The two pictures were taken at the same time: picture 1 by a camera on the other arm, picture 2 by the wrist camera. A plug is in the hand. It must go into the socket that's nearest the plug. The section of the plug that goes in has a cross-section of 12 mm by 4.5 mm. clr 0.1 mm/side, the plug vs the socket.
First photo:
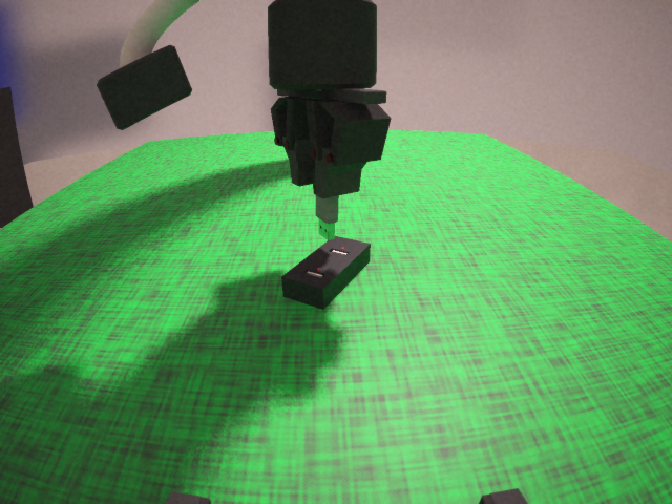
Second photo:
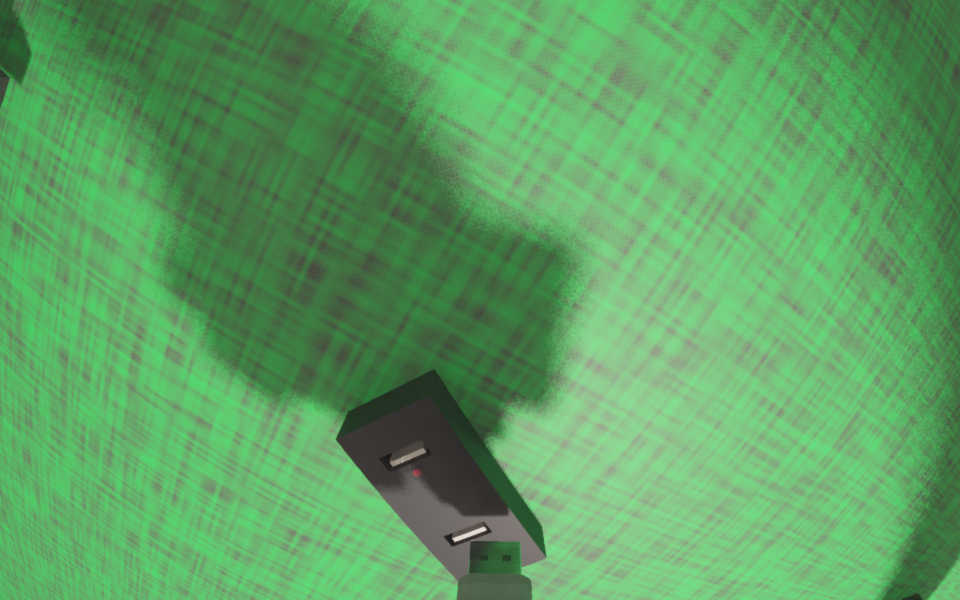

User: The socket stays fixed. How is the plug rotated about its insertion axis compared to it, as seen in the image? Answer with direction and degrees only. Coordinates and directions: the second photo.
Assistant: clockwise 29 degrees
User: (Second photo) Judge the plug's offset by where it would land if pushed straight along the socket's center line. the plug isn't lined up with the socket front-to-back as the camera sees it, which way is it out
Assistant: forward, toward the camera
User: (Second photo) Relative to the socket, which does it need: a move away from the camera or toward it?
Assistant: away
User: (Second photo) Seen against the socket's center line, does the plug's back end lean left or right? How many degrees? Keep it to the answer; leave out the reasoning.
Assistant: Left, 2°
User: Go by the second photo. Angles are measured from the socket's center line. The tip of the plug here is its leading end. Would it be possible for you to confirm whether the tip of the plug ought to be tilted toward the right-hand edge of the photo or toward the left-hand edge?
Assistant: It ought to be tilted toward the left-hand edge.
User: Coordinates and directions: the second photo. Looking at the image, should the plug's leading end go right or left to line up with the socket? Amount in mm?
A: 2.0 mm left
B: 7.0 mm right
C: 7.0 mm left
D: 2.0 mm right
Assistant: C
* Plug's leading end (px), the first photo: (326, 236)
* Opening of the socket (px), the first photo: (339, 251)
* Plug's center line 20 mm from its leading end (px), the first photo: (326, 206)
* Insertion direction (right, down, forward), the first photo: [0.01, 0.89, 0.46]
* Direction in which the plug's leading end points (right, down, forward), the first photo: [-0.03, 0.88, 0.47]
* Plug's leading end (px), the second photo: (495, 546)
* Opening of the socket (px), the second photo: (467, 534)
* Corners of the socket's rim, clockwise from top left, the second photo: (442, 536), (483, 521), (492, 532), (452, 546)
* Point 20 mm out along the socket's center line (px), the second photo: (465, 592)
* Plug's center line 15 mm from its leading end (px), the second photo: (494, 594)
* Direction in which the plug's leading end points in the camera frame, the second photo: [0.03, -0.33, 0.94]
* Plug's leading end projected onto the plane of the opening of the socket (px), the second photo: (494, 522)
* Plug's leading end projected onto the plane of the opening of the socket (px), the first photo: (326, 249)
